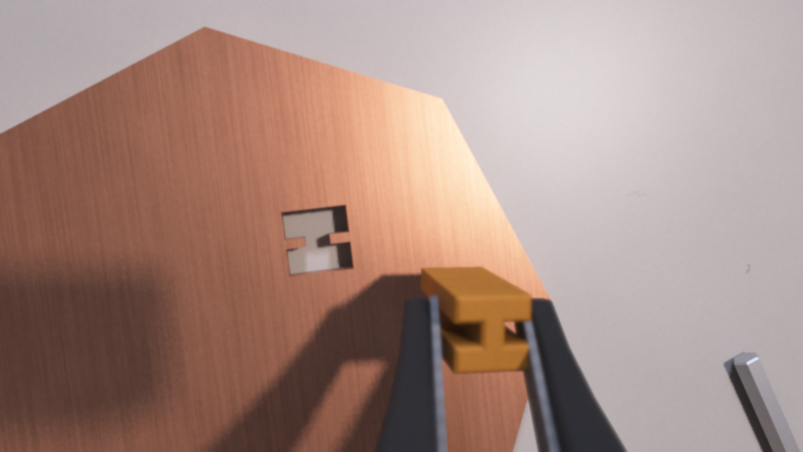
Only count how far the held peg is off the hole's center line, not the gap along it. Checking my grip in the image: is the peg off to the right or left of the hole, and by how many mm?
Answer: Right, 23.5 mm
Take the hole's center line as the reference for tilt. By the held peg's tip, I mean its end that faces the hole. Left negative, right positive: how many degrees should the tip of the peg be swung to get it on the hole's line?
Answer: 3°
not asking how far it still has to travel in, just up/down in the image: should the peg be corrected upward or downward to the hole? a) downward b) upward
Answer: b
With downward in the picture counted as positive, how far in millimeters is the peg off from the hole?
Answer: +9.5 mm
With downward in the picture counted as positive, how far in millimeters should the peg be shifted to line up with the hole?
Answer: -9.5 mm
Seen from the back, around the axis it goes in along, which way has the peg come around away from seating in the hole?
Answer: Clockwise
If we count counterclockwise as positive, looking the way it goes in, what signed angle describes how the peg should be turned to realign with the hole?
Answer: 7°
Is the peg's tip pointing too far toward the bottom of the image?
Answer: No
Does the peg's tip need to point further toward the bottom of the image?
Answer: Yes
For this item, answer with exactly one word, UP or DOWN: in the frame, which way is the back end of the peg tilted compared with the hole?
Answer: DOWN
